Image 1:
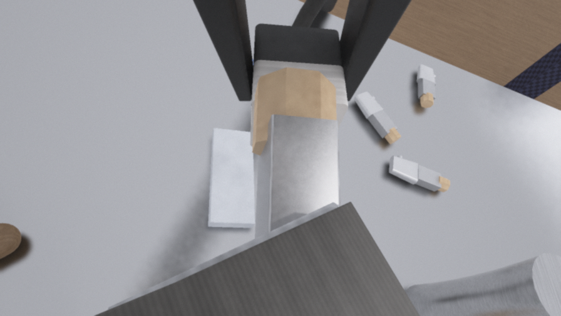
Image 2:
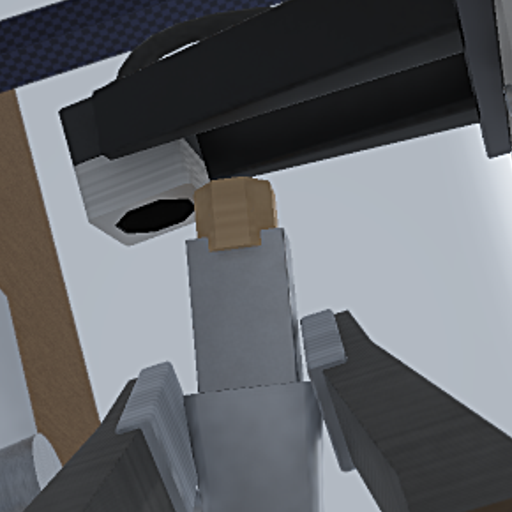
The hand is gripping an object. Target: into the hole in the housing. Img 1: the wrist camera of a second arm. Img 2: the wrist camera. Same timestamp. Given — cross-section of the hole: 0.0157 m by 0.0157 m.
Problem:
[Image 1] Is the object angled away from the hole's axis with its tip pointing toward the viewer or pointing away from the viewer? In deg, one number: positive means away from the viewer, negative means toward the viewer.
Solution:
-11.0
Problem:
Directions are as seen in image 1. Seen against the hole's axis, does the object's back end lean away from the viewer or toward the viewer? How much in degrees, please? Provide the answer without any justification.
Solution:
away, 11.0 deg
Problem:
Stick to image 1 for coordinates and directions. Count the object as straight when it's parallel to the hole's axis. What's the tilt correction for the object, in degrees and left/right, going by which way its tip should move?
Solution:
2.6° left
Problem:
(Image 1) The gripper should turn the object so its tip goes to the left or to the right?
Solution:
So the tip goes to the left.
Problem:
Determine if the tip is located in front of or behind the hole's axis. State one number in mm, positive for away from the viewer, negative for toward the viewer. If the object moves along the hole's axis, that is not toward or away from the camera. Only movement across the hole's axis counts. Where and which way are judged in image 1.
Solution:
-17.7
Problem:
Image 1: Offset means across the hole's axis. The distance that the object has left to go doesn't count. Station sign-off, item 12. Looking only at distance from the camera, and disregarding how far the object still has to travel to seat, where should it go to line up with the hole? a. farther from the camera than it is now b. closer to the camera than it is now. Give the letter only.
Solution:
a
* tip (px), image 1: (294, 87)
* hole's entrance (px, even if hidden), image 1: (294, 127)
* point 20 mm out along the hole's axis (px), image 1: (297, 202)
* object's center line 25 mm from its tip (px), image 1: (292, 210)
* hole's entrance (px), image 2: (156, 216)
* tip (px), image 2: (234, 190)
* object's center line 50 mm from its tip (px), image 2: (257, 441)
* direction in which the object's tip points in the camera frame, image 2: [-0.09, -0.99, 0.13]
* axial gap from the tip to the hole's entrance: 1.6 mm
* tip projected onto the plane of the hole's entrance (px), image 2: (232, 183)
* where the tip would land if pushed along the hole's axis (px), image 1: (294, 81)
